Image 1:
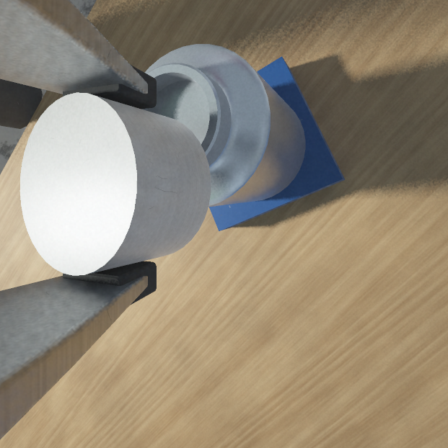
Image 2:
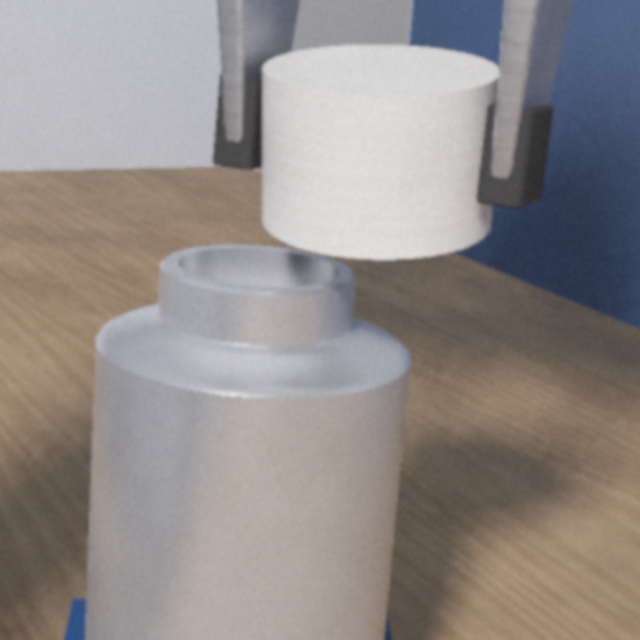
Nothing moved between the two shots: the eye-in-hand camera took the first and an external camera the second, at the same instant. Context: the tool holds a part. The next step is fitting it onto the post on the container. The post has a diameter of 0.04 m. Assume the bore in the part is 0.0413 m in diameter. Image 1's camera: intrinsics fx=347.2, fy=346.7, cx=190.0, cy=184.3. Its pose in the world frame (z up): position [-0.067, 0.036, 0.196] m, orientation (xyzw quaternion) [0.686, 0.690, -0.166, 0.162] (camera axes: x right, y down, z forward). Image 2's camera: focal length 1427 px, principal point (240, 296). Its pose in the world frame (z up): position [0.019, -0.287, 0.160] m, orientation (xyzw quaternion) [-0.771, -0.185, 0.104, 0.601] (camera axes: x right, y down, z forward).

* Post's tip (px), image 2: (258, 266)
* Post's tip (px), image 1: (166, 119)
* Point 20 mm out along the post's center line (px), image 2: (265, 169)
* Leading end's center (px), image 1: (151, 186)
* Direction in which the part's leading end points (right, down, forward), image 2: [0.01, 0.93, 0.36]
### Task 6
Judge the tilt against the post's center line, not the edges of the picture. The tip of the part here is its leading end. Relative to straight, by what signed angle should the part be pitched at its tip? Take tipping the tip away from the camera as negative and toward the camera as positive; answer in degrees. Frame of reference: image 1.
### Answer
-7.5°
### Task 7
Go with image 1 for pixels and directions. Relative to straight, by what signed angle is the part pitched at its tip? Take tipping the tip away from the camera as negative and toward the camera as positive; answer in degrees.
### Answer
+7.5°
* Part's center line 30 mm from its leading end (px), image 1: (71, 183)
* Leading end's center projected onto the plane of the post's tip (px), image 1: (170, 186)
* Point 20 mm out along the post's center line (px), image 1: (132, 107)
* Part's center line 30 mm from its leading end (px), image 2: (380, 70)
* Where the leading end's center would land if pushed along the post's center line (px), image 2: (370, 282)
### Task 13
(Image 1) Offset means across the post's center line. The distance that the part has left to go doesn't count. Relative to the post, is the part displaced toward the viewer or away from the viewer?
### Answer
Toward the viewer
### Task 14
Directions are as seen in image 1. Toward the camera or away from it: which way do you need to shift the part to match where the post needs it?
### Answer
Away
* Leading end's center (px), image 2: (375, 221)
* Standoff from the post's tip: 12 mm
